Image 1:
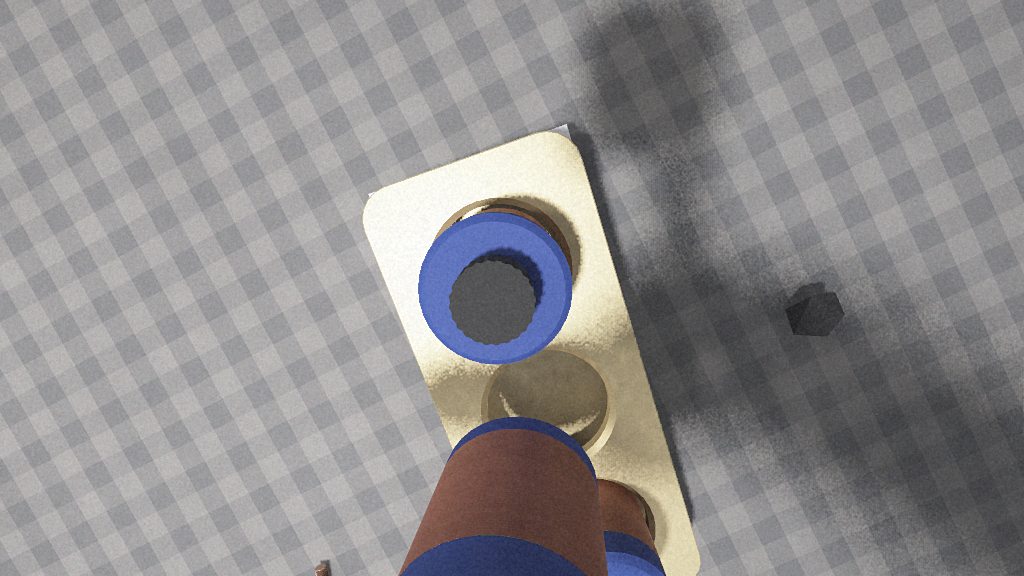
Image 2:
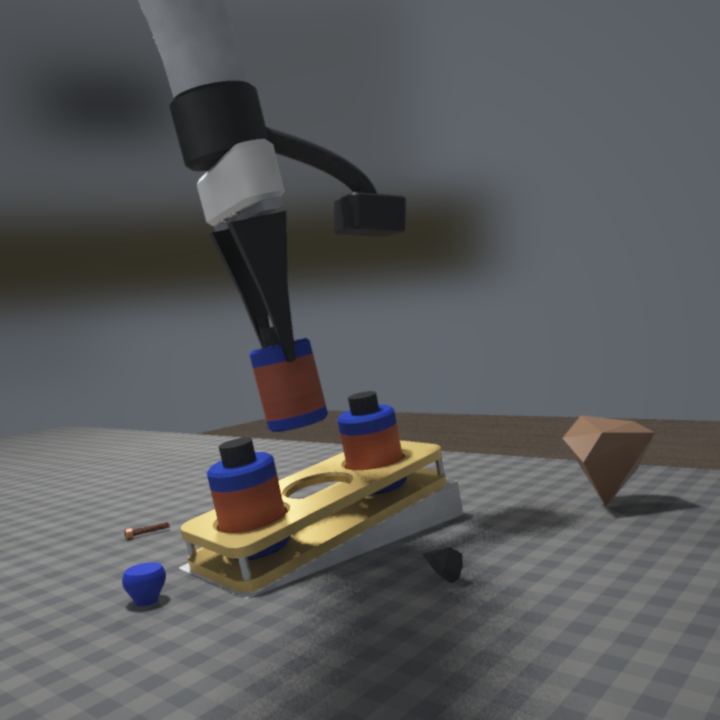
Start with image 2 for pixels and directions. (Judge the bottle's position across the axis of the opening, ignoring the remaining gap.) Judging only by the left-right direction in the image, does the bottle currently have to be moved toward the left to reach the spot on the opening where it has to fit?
No
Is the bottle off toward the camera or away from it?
away
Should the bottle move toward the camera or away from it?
toward
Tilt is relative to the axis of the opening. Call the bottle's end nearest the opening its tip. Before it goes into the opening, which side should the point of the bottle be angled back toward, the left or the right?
It should be angled back toward the left.
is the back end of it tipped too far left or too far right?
left
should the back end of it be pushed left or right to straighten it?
right
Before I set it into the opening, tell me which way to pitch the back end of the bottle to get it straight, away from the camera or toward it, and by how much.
Toward the camera by 5°
